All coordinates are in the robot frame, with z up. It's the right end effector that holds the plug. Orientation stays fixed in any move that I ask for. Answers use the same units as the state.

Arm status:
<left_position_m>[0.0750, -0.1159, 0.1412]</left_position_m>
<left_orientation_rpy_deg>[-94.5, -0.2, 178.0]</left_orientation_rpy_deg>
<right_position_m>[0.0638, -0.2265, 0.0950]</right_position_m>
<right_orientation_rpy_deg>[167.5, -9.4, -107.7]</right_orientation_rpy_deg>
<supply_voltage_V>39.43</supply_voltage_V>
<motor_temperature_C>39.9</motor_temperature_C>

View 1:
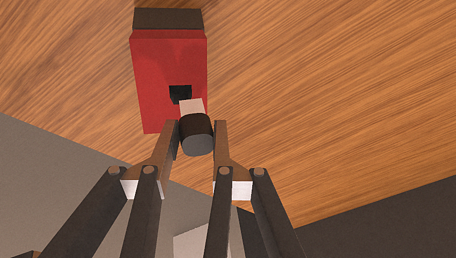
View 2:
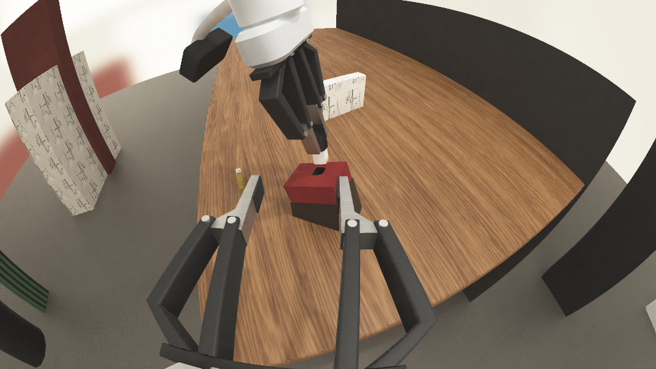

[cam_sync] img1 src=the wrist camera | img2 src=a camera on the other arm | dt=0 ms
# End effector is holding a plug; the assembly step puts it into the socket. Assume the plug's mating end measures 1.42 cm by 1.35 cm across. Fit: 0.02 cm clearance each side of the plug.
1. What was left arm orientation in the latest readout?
[-94.5, -0.2, 178.0]
